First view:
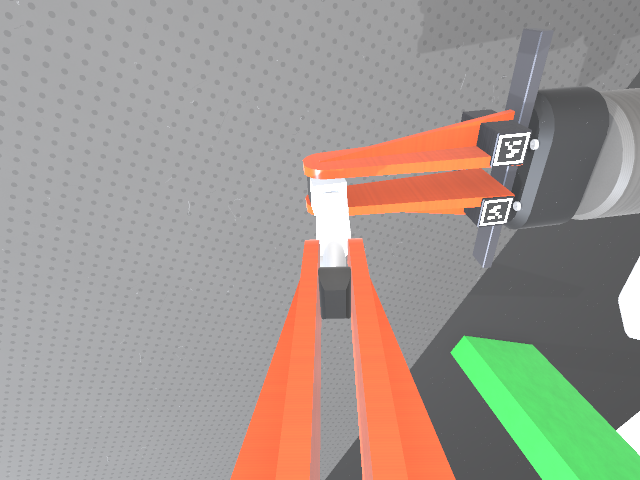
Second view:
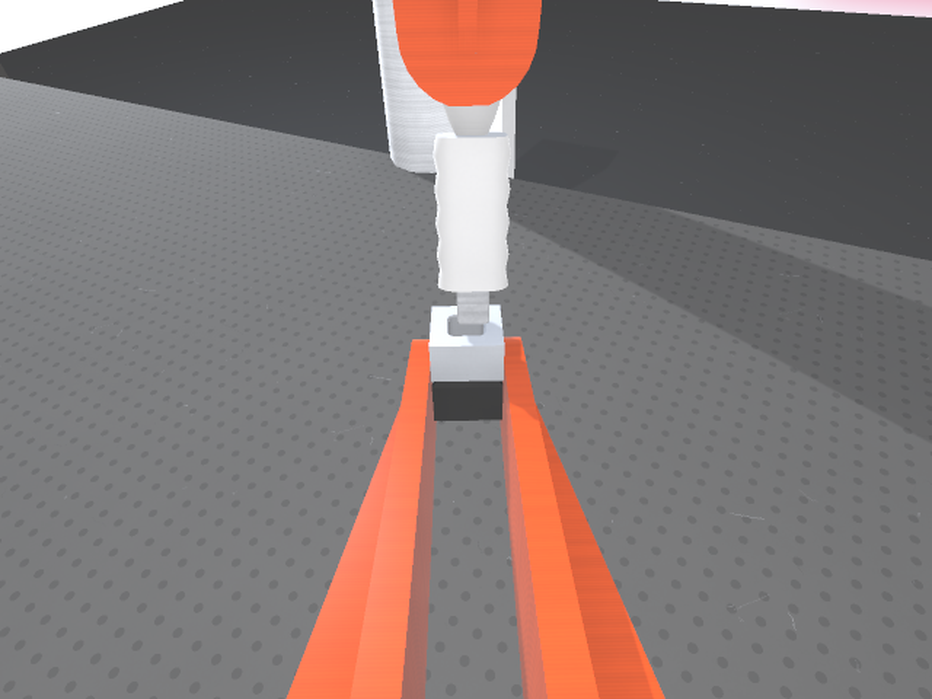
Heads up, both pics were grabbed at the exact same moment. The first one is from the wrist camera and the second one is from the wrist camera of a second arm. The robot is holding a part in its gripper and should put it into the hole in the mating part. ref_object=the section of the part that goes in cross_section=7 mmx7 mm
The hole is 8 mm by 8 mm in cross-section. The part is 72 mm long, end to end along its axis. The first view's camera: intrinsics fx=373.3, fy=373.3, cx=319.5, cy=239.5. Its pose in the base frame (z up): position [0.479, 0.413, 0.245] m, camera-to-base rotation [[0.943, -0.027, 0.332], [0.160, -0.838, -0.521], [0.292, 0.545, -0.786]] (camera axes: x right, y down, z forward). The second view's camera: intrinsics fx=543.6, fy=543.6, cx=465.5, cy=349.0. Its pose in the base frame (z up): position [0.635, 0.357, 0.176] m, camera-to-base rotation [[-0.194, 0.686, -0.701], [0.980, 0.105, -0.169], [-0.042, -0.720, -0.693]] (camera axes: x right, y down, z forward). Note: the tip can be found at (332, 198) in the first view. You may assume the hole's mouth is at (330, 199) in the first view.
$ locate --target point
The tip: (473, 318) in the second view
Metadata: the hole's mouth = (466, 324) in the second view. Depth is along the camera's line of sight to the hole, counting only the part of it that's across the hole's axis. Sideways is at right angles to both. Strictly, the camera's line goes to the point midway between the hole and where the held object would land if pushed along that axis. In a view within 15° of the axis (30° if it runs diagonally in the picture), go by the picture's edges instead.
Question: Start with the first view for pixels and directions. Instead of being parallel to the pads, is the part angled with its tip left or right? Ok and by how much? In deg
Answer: 0 degrees
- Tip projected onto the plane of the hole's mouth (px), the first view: (331, 196)
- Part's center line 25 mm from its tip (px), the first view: (333, 225)
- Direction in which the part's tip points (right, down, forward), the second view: [0.01, 0.90, 0.44]
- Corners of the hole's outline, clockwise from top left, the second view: (448, 315), (483, 314), (484, 334), (448, 335)
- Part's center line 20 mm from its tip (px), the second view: (472, 229)
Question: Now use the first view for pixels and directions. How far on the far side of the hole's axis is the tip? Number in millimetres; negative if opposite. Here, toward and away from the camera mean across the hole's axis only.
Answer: -1.3
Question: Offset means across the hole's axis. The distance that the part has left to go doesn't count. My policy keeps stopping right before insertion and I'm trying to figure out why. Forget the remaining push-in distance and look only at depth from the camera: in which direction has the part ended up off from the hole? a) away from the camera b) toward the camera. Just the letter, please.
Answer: b
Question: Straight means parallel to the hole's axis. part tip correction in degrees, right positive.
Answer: -10
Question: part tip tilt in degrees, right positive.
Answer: 10
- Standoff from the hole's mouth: 2.1 mm
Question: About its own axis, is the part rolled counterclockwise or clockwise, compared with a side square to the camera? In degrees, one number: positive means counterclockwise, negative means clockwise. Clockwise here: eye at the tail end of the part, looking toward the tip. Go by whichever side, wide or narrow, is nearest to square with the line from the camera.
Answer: 0
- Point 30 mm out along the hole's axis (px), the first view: (344, 232)
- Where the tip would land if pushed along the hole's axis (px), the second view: (473, 326)
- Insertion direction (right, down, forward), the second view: [0.02, 0.80, 0.60]
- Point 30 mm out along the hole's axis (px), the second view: (463, 196)
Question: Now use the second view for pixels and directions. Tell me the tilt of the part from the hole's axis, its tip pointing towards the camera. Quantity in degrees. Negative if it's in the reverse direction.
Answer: 10
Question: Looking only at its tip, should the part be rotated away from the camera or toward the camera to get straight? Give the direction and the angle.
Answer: Away from the camera, 10°
